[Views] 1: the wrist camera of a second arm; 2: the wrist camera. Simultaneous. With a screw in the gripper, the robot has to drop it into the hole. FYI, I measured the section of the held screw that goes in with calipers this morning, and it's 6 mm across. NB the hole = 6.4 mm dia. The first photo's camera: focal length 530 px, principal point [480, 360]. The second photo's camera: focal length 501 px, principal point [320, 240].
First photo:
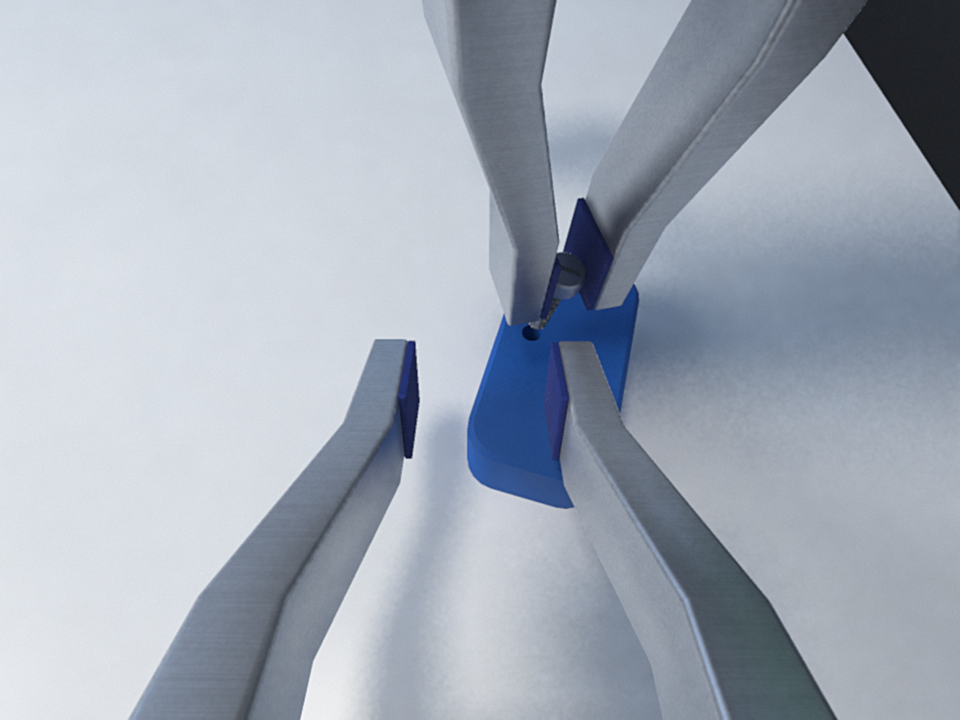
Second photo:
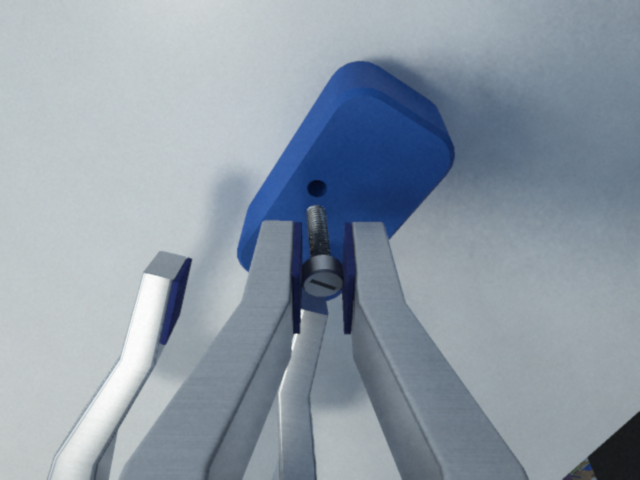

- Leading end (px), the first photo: [537, 321]
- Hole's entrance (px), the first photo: [531, 332]
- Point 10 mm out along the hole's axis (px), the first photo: [535, 314]
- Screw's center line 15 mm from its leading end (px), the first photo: [551, 296]
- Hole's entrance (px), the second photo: [317, 188]
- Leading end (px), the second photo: [316, 211]
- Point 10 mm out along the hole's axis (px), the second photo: [316, 205]
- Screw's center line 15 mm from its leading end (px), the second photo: [319, 247]
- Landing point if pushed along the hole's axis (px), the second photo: [316, 195]
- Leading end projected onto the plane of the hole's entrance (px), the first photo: [533, 338]
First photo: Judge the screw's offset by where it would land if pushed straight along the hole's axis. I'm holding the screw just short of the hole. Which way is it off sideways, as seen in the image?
Right.
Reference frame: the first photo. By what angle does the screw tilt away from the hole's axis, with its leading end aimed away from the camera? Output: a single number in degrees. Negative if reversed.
6
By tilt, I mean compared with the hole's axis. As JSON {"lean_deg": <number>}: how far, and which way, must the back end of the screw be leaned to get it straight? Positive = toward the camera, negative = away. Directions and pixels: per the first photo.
{"lean_deg": -6}
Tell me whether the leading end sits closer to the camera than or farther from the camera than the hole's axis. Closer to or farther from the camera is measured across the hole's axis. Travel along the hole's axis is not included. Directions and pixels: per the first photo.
Closer
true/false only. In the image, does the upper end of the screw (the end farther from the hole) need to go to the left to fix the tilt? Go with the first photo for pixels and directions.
true
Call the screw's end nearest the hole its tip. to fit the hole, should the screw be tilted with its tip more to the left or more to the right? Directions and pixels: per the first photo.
right
